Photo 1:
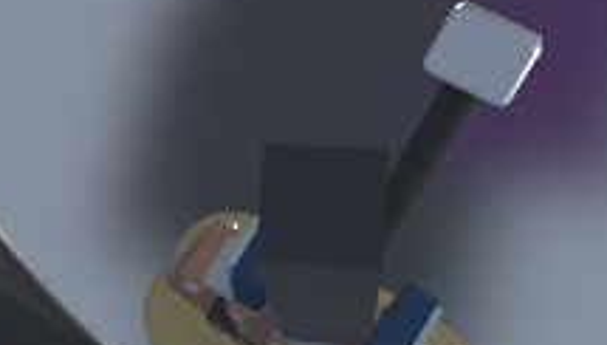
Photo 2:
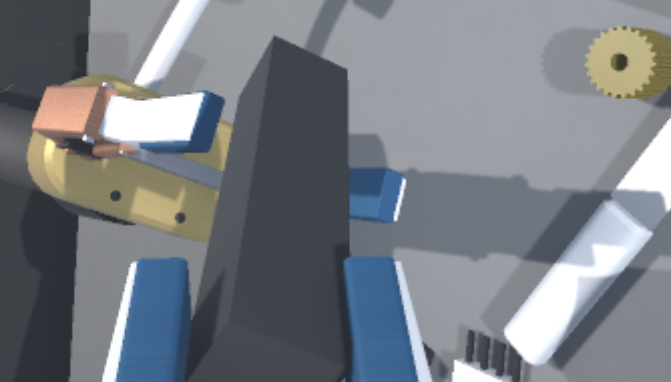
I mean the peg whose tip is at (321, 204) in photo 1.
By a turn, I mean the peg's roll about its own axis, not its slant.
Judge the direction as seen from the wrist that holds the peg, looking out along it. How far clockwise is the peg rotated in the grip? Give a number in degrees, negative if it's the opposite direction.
26
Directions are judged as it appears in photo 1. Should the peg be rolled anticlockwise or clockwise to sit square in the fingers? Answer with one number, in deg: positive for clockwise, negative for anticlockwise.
26
